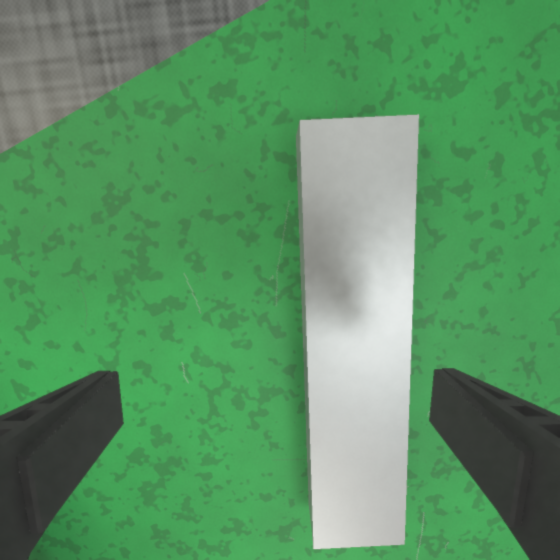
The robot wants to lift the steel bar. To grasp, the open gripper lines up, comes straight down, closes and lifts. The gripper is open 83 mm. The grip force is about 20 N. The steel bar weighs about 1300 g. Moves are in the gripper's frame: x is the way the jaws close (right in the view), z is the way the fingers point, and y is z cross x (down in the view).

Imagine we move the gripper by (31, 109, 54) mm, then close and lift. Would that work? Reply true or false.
false
